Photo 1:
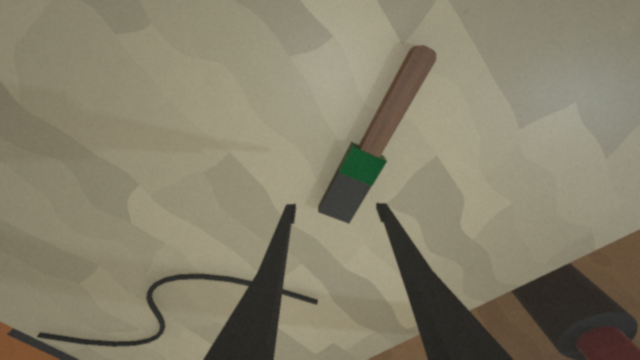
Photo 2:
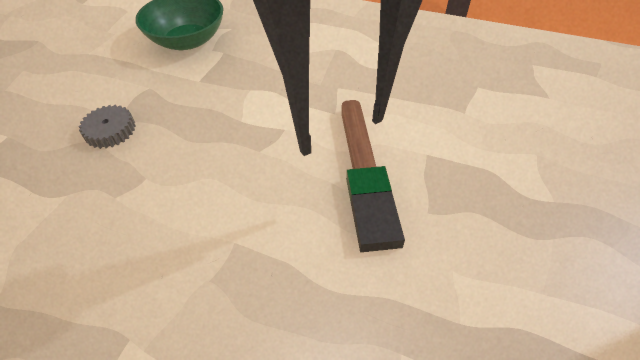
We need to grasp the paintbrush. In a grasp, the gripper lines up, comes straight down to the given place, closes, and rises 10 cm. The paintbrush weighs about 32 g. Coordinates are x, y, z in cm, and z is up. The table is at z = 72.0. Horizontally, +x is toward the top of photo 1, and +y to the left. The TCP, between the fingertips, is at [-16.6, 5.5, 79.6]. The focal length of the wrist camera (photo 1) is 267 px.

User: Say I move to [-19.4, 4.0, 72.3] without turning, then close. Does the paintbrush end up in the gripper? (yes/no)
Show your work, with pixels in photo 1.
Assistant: Open fingertips: [319, 189] and [374, 189]
Their height above the table: 0.3 cm
Way in: clear.
The fingers overlap it by 0.9 cm from their tips.
Width at the pads: 3.7 cm
Once gripped, the pads press on it about 25° from head-on.
Weight: about 32 g
Center of mass: [368, 152], 4.1 cm horizontally from the middle of where it's gripped
The pads can hold that.
Answer: yes

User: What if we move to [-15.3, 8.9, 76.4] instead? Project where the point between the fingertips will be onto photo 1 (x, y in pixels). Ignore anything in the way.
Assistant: [287, 167]

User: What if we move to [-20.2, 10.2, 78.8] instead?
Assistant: [270, 242]
